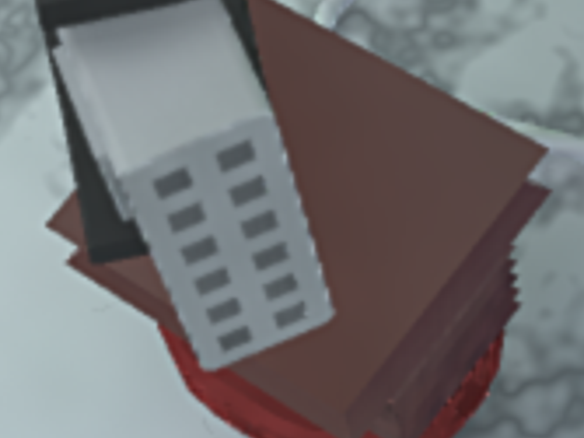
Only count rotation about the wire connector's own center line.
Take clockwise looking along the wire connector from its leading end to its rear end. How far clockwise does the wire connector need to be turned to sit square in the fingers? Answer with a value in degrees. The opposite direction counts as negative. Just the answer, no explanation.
7
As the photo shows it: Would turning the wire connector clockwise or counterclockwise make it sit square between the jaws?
clockwise
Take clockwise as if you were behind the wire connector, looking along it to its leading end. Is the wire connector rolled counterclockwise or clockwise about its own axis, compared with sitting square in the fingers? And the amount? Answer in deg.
7° clockwise
